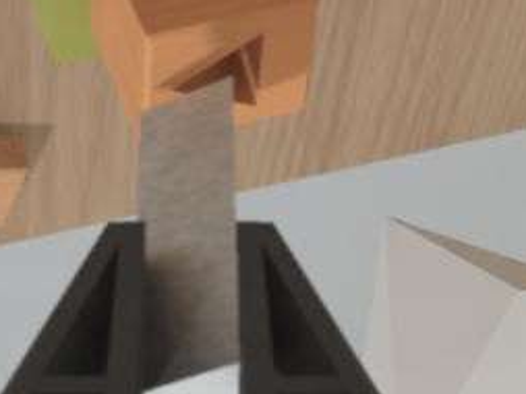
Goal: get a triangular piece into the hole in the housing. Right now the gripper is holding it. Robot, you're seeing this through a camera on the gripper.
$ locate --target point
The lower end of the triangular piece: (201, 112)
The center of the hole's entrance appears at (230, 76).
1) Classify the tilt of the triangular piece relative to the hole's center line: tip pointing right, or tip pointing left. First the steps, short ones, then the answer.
Tip at (201, 112)
30 mm back along its center line: (202, 382)
If it were straight, that would be at (323, 369)
The difference has a component of 113.3 px left
At about 12.06 px/mm, that's 113.3 / 12.06 = 9.4 mm
Its tail end leans asin(9.4 / 30) = 18° that way, so its tip points right
Answer: right

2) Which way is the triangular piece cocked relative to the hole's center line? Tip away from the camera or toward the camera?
away

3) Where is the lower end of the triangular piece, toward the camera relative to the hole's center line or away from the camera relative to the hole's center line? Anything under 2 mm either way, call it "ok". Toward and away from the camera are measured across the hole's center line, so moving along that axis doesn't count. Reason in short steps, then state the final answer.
Tip at (201, 112), hole at (230, 76)
Gap along the axis ≈ 4.2 mm
Pushed straight in, it lands at (186, 80)
Its miss has a component of 16.2 px toward the camera
Scale that way ≈ 6.53 px/mm
Offset = 16.2 / 6.53 = 2.5 mm
Answer: toward

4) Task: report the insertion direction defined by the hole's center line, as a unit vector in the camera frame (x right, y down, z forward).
[-0.34, -0.74, 0.59]

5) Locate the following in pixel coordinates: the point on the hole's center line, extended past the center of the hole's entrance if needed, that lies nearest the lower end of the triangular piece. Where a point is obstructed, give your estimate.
(246, 107)
